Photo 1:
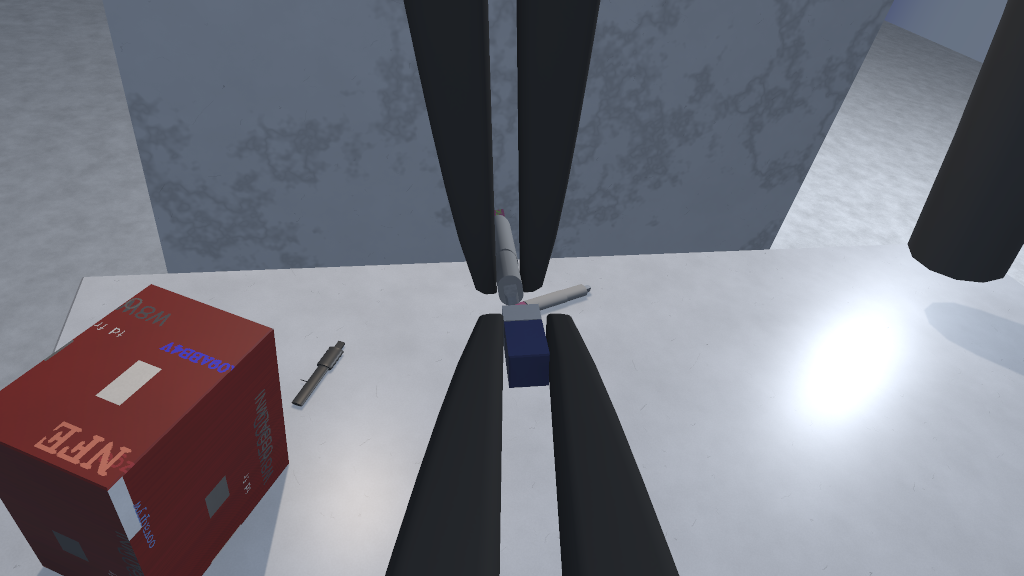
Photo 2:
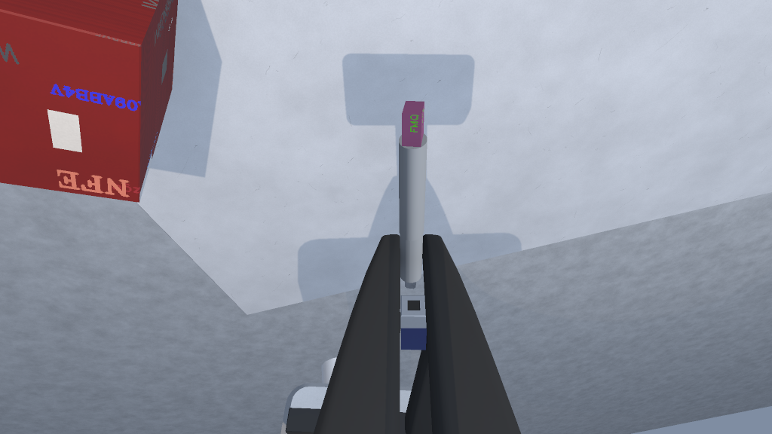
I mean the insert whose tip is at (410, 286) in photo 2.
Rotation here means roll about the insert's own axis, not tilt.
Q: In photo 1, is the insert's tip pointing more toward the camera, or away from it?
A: Toward
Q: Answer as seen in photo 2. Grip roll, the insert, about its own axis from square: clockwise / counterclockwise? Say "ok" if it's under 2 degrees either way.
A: Clockwise
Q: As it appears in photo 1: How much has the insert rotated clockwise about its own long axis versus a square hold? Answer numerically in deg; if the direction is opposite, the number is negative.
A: -7
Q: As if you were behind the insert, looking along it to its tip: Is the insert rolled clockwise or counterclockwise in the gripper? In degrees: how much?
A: 7 degrees clockwise
